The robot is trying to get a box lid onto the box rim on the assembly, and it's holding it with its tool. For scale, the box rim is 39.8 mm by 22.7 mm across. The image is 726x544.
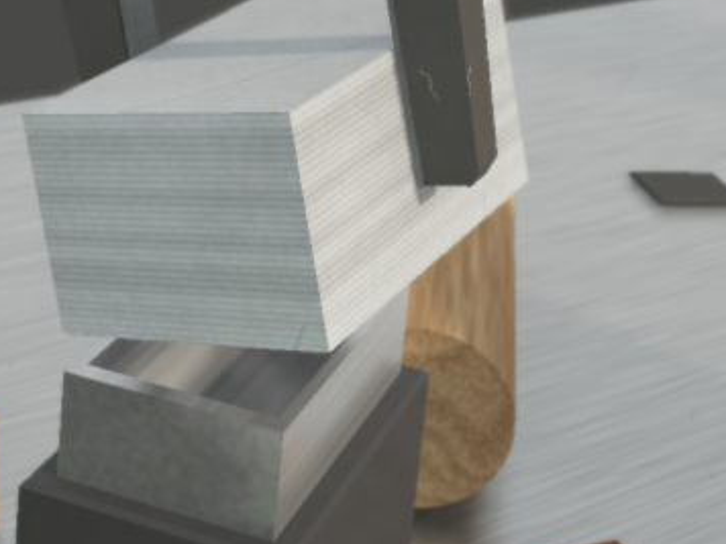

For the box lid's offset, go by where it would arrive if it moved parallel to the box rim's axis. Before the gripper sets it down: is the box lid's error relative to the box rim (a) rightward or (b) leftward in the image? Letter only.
a
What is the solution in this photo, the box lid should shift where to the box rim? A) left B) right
A
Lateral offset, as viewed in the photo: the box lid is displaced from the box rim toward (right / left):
Right
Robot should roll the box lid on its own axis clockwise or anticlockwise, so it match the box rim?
anticlockwise
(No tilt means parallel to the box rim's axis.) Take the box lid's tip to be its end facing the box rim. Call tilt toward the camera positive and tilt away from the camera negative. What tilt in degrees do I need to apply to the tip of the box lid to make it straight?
-4°
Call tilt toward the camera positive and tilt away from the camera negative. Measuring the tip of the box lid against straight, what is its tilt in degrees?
+4°
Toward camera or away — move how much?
4 mm away from the camera.
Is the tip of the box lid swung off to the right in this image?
Yes.
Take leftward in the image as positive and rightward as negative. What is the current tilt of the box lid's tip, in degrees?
-14°
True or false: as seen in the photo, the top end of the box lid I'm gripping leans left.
True
